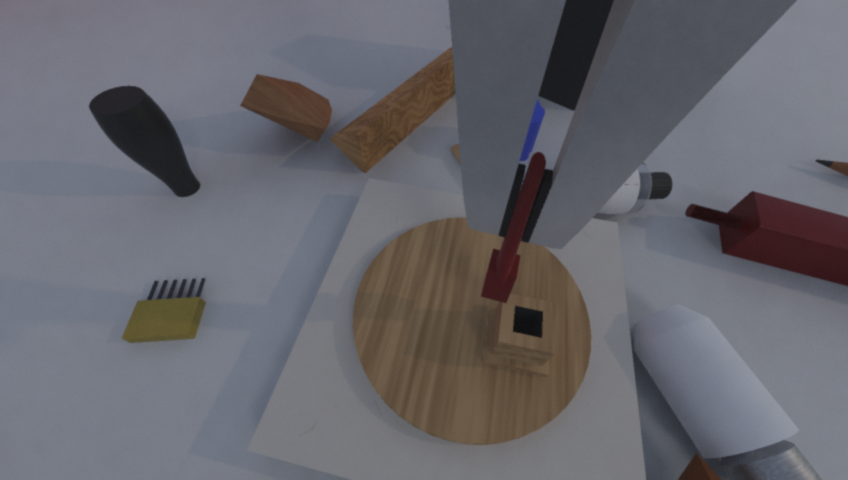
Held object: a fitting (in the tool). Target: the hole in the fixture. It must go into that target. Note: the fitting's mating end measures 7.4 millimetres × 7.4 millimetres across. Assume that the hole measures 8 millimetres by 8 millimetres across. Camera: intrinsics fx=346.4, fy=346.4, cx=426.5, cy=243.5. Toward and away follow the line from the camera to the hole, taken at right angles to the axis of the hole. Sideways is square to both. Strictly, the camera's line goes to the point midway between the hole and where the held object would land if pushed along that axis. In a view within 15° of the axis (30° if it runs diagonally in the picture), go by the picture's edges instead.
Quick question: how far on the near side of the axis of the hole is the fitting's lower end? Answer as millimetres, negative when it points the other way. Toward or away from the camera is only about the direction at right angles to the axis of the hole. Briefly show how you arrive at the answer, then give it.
Bottom at (495, 289), hole at (528, 321)
Gap along the axis ≈ 0.8 mm
Pushed straight in, it lands at (494, 291)
Its miss has a component of 10.6 px to the far side
Scale that way ≈ 3.09 px/mm
Offset = 10.6 / 3.09 = 3.4 mm
So: -3.4
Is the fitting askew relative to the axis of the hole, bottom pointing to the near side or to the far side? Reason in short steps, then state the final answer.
If it were straight, the fitting would be seen about 29° from end-on
It's seen about 33° from end-on
Its tail end leans 33 - 29 = 4° to the far side, so its bottom points to the near side
So: near side
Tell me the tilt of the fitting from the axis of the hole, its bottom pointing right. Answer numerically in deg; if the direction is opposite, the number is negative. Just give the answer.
2
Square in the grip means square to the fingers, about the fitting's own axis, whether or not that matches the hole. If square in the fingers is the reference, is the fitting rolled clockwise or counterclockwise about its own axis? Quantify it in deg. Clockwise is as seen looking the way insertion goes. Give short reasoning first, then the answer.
Across its bottom, its midline runs from (483, 286) to (507, 293)
Square in the fingers, that would run from (483, 286) to (507, 293)
So it's rolled about 0°
So: 0 degrees
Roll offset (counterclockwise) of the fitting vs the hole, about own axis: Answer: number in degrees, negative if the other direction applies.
-4
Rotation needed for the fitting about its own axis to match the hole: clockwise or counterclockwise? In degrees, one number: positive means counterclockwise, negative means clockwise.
4
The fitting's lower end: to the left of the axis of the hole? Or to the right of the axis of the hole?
left
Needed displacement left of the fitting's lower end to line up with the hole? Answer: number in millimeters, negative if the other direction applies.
-11.9
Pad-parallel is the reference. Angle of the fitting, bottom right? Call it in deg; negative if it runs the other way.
0
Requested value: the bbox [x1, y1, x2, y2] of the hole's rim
[512, 305, 543, 338]
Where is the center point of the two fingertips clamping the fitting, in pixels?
(514, 233)
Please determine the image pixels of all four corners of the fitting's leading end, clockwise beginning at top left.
(485, 276), (509, 282), (506, 304), (480, 297)
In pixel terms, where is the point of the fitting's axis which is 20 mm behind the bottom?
(509, 248)
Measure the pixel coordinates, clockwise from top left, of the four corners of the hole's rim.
(514, 305), (543, 311), (542, 338), (512, 331)
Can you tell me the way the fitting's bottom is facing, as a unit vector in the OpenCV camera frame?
[-0.02, 0.62, 0.79]
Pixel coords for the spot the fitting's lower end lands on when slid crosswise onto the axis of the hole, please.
(528, 320)
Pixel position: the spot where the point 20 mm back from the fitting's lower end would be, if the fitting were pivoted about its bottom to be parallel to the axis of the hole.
(510, 252)
